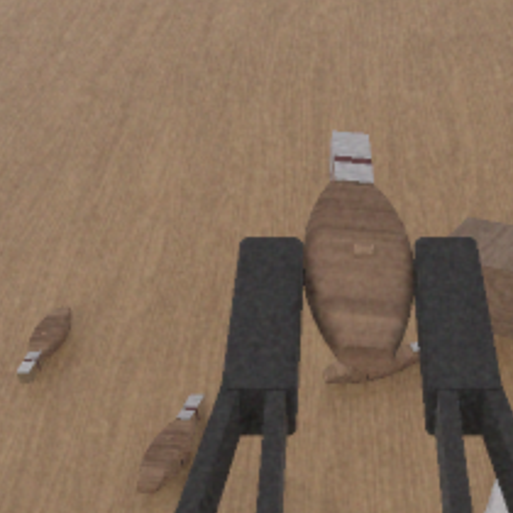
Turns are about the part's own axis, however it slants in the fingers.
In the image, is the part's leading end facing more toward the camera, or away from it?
away
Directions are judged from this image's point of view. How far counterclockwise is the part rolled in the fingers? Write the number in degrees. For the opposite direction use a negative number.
-7.1
